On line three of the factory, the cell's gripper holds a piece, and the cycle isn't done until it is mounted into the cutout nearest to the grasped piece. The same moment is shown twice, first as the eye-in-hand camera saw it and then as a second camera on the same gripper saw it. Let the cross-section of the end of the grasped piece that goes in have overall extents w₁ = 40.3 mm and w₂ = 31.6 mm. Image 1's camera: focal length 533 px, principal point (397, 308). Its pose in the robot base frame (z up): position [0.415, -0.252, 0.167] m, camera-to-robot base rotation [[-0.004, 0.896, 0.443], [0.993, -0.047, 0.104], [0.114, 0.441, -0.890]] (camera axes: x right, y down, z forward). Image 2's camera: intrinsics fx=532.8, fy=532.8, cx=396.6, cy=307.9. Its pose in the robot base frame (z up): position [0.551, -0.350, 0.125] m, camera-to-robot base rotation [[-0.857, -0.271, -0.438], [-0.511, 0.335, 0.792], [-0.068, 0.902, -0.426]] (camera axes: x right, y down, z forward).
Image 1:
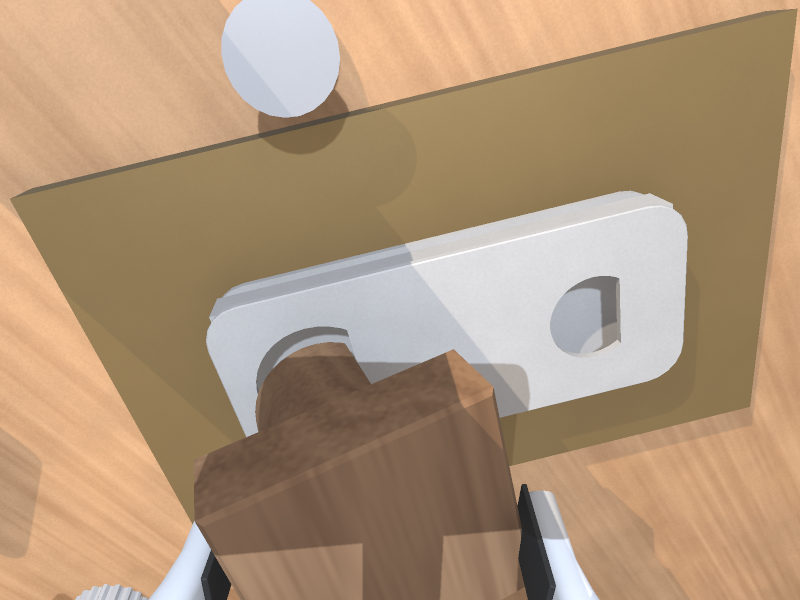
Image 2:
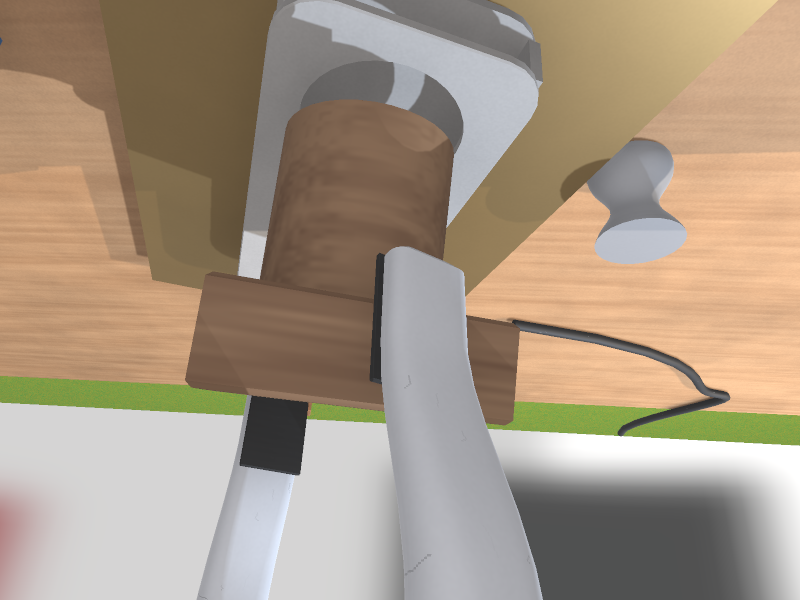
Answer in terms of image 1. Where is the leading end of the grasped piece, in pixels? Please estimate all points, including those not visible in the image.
(324, 404)
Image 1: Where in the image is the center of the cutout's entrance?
(323, 384)
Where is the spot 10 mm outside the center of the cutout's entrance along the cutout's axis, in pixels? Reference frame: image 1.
(323, 404)
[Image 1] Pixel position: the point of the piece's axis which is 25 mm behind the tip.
(346, 453)
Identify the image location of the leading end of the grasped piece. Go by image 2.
(370, 148)
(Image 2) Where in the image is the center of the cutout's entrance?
(381, 130)
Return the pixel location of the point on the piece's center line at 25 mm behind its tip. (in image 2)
(356, 247)
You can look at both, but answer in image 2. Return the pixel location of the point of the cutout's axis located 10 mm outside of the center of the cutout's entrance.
(377, 161)
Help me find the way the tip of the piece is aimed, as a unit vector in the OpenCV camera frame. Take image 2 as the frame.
[0.12, -0.97, 0.19]
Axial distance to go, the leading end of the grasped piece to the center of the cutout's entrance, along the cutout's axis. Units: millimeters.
7.0 mm
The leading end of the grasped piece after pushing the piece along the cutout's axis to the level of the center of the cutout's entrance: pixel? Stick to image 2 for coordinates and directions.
(372, 126)
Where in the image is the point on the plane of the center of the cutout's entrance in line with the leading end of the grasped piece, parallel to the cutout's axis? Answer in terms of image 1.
(325, 390)
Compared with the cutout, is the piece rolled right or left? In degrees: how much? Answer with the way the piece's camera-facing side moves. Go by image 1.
2° left
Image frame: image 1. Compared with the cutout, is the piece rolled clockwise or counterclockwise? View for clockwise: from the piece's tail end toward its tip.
counterclockwise
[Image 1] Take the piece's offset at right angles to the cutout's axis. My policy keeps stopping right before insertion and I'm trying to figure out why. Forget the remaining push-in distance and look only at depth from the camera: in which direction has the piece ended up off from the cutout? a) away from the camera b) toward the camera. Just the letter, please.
a
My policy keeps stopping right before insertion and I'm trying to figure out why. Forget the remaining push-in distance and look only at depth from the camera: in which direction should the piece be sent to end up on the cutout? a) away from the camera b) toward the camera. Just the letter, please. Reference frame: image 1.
b
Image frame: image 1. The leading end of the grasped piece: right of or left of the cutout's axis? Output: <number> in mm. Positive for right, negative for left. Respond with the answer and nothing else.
+0.4
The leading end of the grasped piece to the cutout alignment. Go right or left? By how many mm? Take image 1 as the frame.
0.4 mm left
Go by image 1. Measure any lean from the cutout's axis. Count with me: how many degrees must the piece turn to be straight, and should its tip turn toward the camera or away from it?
6 degrees, toward the camera.
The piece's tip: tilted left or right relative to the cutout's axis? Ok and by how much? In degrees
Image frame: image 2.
1° right
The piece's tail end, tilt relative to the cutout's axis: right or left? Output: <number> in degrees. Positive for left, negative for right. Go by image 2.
+1
